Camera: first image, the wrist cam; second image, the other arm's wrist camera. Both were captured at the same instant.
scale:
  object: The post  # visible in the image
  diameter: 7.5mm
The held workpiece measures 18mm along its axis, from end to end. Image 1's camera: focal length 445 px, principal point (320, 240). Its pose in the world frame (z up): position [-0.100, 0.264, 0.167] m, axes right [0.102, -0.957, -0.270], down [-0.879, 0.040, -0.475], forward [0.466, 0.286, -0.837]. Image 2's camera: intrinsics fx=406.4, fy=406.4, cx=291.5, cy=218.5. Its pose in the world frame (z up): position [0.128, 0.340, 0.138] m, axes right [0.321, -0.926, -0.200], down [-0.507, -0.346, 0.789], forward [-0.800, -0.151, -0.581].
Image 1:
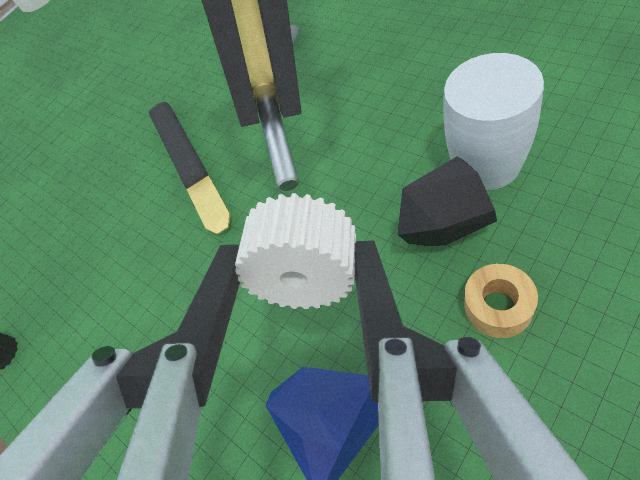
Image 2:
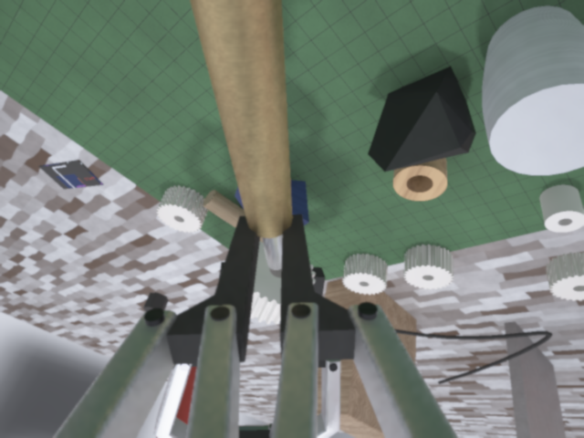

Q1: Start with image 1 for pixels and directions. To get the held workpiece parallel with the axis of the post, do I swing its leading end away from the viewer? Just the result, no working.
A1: No
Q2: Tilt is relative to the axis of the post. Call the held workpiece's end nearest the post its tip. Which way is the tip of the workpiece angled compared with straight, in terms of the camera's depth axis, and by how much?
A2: Away from the camera, 14.9°
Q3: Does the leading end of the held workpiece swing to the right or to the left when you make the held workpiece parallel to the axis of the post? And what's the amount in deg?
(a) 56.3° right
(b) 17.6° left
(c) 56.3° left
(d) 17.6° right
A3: b
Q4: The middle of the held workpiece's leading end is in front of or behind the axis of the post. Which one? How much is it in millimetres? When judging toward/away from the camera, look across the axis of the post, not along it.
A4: 2.8 mm behind
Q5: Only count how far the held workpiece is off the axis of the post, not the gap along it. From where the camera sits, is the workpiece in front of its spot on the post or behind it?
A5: behind
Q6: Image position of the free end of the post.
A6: (288, 185)
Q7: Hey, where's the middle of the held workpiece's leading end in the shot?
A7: (300, 231)
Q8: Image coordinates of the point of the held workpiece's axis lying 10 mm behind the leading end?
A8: (297, 257)
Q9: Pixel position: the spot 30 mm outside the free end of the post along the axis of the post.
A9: (310, 268)
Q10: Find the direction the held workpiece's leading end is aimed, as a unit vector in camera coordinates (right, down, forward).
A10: [0.08, -0.79, 0.61]
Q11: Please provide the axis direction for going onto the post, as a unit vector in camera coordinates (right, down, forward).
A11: [-0.25, -0.88, 0.41]
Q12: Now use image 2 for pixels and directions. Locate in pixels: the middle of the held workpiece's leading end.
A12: (278, 269)
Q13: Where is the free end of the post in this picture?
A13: (276, 262)
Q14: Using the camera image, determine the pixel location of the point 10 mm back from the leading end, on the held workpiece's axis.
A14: (272, 281)
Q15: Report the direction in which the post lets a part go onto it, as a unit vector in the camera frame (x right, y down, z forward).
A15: [-0.02, -0.47, -0.88]
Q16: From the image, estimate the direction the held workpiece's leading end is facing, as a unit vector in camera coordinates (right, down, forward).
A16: [0.29, -0.65, -0.71]
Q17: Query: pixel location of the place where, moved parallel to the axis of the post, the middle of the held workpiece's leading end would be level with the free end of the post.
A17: (276, 255)
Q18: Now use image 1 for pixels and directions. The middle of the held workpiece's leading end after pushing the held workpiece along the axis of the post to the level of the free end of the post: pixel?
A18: (289, 190)
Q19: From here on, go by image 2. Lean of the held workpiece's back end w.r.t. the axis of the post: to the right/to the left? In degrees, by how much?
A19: 20.0° left
